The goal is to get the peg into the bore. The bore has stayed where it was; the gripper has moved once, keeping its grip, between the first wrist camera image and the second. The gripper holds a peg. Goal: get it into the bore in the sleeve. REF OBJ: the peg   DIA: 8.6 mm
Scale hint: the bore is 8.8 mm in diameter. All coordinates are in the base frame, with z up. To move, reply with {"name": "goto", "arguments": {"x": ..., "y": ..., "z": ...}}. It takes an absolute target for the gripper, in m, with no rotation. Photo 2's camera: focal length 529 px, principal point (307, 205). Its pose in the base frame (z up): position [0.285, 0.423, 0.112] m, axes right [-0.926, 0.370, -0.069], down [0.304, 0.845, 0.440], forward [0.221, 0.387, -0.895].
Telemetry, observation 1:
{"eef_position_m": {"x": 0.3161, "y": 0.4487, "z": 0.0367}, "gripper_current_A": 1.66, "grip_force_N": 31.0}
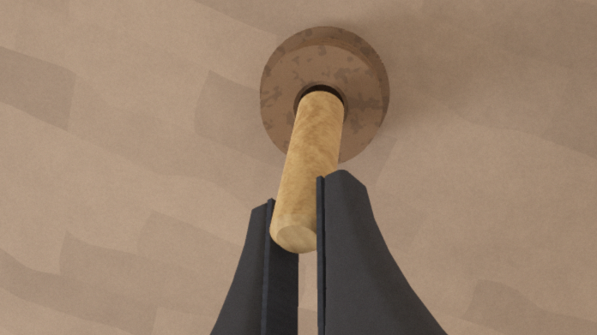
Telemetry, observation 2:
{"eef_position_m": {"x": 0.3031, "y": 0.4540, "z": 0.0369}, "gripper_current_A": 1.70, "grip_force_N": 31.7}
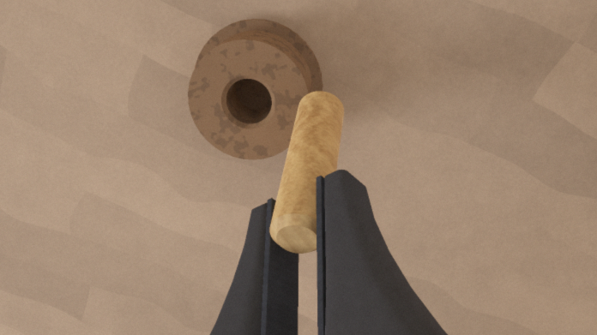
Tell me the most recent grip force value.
31.7 N
